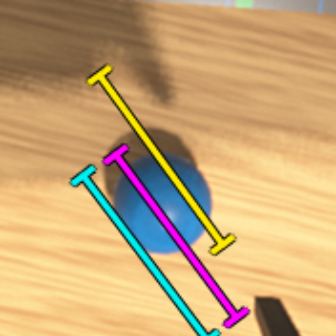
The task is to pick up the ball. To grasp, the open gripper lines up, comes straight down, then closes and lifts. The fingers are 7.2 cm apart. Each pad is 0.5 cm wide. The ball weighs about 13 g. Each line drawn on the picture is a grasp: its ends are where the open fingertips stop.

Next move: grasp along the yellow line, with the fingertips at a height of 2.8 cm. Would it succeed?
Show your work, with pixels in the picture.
Open fingertips: (99, 75) and (222, 244)
Way in: clear.
The fingers overlap it by 0.5 cm from their tips.
They meet a corner or a slope.
That's too steep for friction to hold.
Answer: No.
